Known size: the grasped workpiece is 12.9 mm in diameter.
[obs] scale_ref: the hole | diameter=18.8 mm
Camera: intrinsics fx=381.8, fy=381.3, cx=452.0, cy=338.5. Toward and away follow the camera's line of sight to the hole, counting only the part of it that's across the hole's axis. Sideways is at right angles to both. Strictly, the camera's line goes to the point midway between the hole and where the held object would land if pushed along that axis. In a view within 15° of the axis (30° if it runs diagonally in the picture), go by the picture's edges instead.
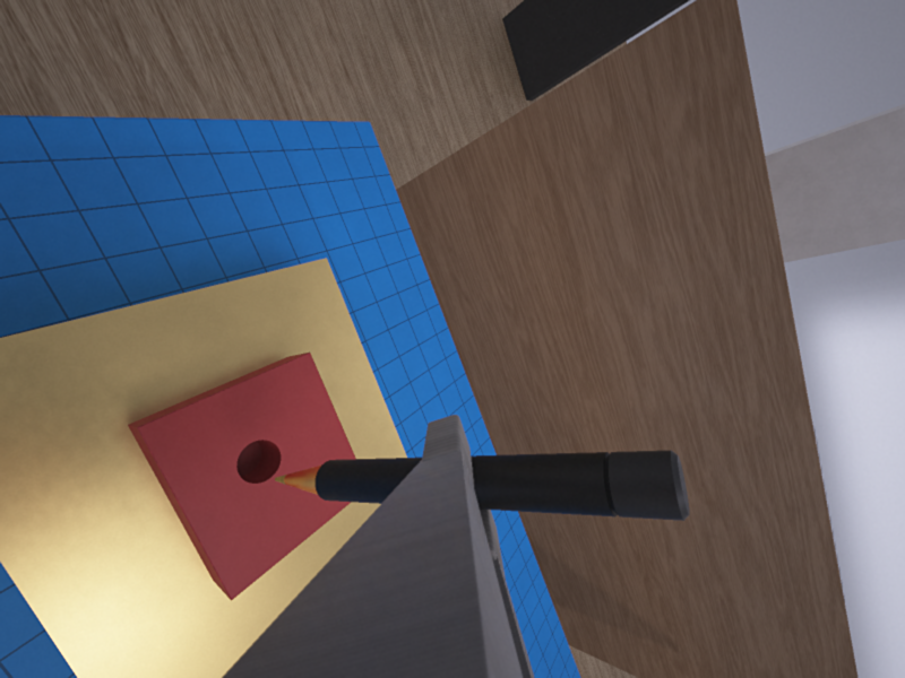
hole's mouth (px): (259, 461)
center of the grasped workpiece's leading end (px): (276, 479)
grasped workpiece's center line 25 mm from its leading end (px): (319, 479)
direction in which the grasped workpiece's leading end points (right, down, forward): [-0.83, 0.18, 0.52]
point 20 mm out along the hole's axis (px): (277, 466)
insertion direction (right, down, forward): [-0.72, 0.12, 0.69]
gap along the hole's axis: 33 mm
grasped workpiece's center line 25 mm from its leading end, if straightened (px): (306, 489)
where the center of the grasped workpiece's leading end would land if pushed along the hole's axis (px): (246, 469)
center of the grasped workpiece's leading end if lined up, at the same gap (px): (291, 470)
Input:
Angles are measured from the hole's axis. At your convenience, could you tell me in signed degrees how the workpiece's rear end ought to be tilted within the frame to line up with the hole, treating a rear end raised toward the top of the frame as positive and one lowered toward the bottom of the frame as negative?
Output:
-9°
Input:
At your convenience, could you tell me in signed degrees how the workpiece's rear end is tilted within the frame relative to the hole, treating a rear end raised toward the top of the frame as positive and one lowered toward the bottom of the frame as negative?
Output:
+9°
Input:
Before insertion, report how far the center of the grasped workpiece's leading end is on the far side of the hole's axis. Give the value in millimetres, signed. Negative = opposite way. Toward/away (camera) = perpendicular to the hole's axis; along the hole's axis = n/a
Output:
-4
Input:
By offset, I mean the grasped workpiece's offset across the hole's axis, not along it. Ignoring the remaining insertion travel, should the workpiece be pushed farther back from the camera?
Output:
Yes.
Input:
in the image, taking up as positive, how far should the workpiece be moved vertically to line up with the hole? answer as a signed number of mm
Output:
+5 mm
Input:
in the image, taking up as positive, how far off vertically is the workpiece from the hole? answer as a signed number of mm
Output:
-5 mm
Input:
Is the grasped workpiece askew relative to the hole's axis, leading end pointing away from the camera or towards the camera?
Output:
towards
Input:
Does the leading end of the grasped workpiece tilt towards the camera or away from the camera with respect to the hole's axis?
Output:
towards
